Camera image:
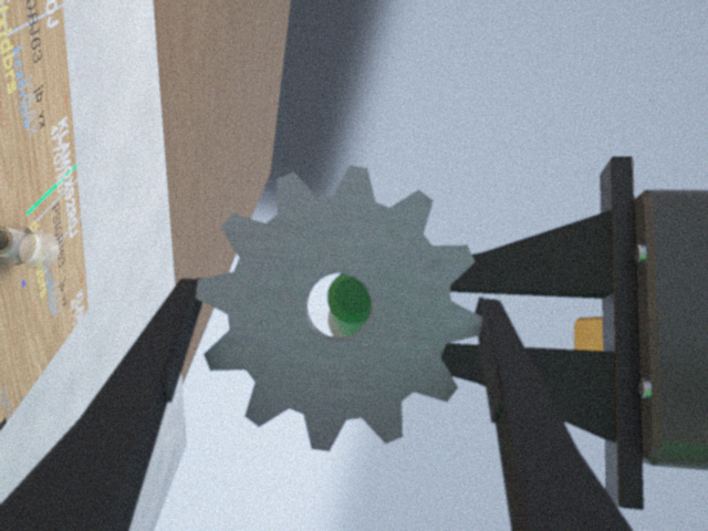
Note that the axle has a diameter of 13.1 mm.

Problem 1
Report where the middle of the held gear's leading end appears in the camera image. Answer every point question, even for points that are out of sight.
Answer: x=339, y=305

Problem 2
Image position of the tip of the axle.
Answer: x=353, y=295

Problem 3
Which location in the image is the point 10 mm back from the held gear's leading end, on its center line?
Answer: x=339, y=307

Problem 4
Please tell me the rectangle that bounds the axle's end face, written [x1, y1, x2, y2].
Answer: [334, 277, 372, 314]

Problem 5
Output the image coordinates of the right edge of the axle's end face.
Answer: x=372, y=295

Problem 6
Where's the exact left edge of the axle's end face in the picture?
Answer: x=334, y=295

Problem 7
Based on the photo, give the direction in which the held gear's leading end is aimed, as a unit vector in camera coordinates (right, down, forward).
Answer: [-0.02, 0.03, 1.00]

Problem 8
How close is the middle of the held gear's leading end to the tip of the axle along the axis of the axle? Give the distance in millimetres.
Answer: Can't tell exactly from nearly end-on: probably 6 to 21 mm. A look from the side would settle it.

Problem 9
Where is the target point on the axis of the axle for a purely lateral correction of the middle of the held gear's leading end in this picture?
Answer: x=351, y=286

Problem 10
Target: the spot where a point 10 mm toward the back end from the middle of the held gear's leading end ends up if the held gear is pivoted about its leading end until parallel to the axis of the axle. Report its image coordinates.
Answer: x=337, y=298

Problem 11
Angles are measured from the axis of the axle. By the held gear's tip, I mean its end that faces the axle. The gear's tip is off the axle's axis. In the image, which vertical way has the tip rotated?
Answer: Up

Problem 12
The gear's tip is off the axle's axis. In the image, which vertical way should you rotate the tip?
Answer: Down

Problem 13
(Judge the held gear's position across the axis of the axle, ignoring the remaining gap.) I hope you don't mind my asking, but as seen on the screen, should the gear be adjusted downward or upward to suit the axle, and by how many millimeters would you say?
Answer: Upward, 4 mm

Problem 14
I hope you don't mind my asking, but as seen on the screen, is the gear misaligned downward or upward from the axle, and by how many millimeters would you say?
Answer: Downward, 4 mm
